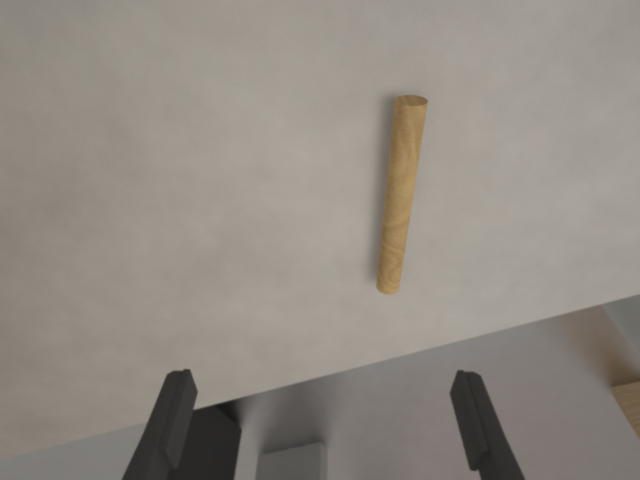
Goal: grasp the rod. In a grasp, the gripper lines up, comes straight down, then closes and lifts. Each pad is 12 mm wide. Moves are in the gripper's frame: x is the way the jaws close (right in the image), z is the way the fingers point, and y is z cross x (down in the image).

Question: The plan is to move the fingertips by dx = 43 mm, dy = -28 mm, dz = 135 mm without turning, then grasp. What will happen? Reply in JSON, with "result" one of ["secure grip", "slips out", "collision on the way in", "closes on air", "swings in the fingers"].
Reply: {"result": "secure grip"}
